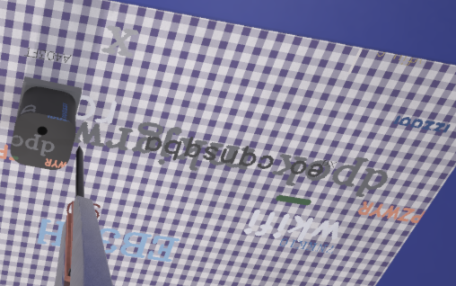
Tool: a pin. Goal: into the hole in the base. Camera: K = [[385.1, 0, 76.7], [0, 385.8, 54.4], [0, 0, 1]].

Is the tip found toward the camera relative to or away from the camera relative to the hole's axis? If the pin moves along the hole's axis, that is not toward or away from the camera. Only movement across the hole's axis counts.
away
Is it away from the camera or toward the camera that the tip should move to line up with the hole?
toward
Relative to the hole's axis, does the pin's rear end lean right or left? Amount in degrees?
0°
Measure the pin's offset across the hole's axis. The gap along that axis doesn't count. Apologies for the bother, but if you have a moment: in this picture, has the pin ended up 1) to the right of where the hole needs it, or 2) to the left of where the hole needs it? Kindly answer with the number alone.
1
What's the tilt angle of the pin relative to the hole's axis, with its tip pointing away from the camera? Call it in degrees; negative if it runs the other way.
-1
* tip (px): (79, 145)
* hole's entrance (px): (42, 130)
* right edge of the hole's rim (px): (47, 131)
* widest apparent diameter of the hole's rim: 10 px
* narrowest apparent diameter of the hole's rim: 9 px
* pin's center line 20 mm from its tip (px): (79, 171)
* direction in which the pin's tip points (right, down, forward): [0.00, -0.39, 0.92]
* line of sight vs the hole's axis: 33°
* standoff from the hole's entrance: 2.5 mm
